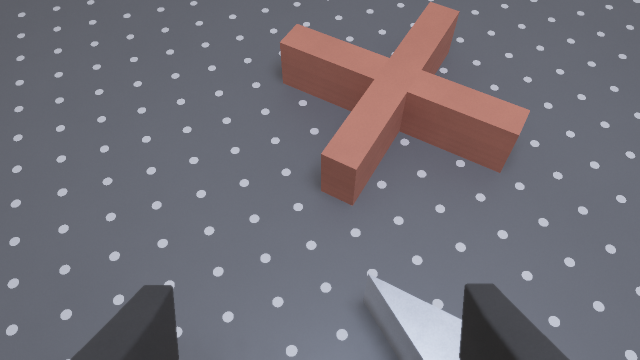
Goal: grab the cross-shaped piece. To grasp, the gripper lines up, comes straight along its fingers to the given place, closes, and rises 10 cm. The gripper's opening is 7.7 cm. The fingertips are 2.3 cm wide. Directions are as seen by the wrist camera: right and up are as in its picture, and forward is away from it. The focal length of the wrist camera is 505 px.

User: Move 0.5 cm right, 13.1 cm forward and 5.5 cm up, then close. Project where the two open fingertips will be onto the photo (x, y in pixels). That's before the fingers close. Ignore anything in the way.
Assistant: [257, 148] and [402, 147]

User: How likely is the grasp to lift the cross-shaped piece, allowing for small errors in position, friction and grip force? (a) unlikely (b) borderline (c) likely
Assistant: c
